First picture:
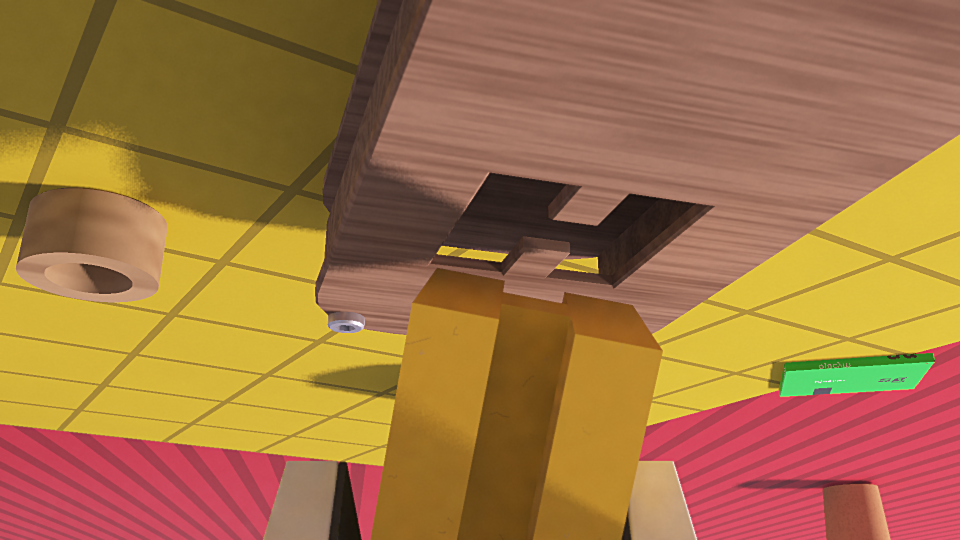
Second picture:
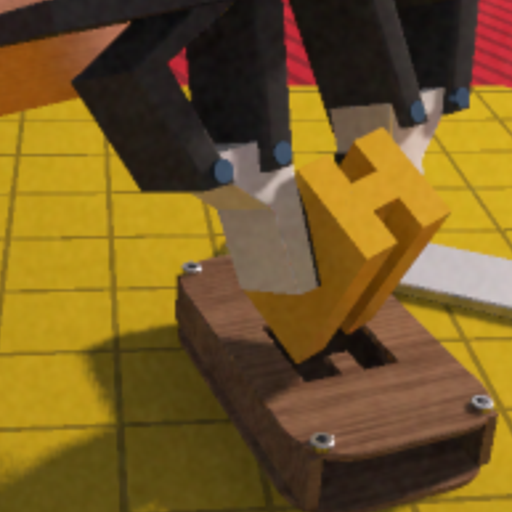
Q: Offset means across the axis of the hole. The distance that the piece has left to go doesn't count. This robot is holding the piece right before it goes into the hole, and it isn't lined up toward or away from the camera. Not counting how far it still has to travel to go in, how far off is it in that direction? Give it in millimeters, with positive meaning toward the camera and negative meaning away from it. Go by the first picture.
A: +5.8 mm

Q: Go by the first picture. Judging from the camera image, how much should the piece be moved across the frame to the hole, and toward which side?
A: 2.9 mm toward the right

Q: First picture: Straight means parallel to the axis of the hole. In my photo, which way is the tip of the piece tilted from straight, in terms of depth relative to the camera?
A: Toward the camera

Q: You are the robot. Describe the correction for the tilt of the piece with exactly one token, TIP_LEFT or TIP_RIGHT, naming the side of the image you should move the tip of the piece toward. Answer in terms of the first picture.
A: TIP_LEFT

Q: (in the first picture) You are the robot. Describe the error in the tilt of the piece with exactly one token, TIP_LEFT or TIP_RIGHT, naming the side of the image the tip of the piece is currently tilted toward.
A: TIP_RIGHT
